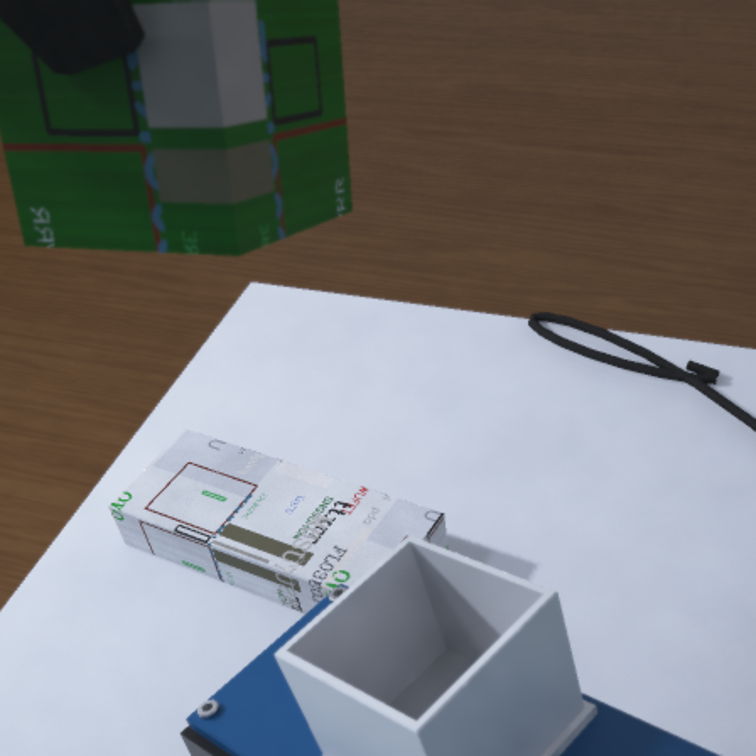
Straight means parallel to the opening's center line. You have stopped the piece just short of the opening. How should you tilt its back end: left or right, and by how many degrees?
Left, 15°
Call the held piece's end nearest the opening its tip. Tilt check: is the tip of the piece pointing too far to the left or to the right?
left
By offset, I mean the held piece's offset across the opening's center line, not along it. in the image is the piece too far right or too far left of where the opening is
too far left
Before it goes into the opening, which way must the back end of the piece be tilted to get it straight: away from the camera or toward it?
The back end must be tilted 9° toward the camera.
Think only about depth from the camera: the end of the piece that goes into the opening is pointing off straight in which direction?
Toward the camera
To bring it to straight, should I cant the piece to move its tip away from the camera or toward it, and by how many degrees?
Tip away from the camera, 9°
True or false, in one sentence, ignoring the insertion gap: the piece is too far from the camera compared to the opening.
True, it is too far from the camera.
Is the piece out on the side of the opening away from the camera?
Yes
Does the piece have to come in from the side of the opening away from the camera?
Yes
